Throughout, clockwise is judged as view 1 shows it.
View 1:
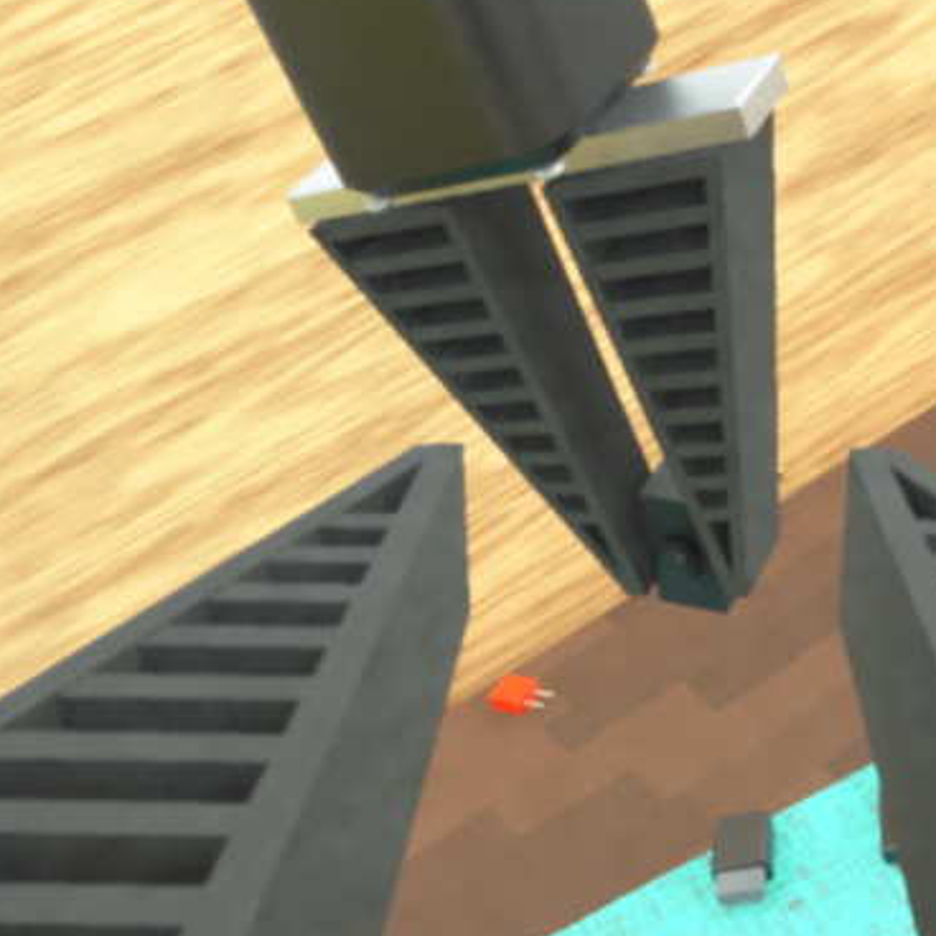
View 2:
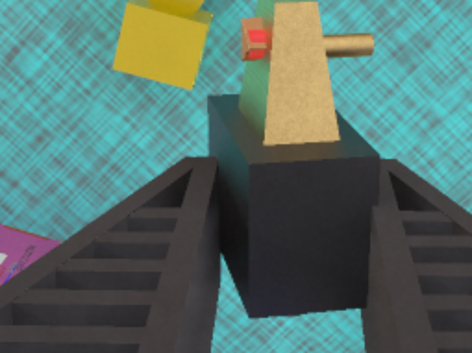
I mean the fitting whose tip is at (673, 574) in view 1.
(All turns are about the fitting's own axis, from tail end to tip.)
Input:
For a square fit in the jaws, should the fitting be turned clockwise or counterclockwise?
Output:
Counterclockwise
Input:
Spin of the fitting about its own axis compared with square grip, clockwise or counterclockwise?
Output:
Clockwise
